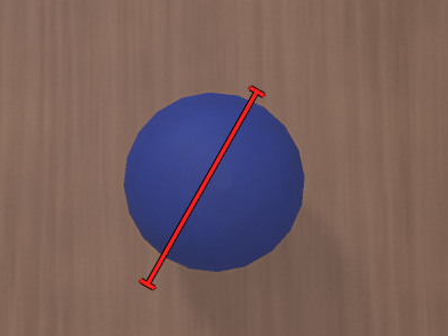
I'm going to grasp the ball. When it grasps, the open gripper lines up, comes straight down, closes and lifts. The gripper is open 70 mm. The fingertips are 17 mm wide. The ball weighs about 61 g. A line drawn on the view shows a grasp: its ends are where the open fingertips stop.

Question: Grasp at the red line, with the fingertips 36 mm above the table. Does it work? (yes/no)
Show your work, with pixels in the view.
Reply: Open fingertips: (147, 284) and (256, 91)
Way in: clear.
The fingers overlap it by 22 mm from their tips.
Width at the pads: 55 mm
Once gripped, the pads press on it about 10° from head-on.
Weight: about 61 g
Center of mass: (212, 181), 3 mm horizontally from the middle of where it's gripped
The pads can hold that.
Answer: yes
